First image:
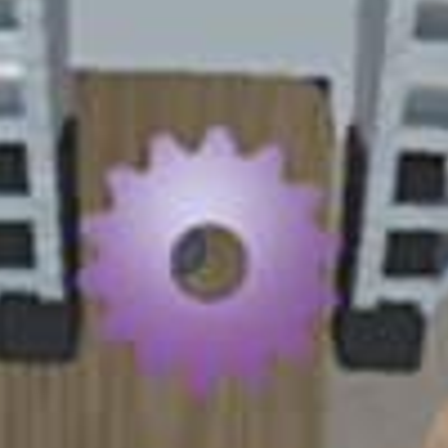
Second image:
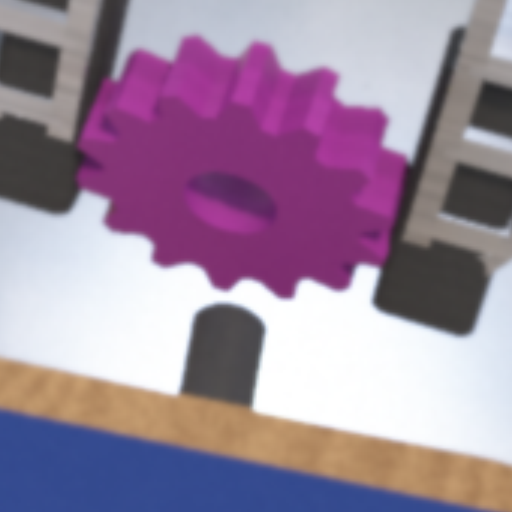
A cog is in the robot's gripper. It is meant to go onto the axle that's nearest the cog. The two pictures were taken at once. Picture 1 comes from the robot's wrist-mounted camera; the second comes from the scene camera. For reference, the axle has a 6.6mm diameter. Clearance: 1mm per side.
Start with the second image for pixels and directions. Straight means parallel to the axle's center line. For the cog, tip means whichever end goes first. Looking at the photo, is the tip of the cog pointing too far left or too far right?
It's pointing too far left.

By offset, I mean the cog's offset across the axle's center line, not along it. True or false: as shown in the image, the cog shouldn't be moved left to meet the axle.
True
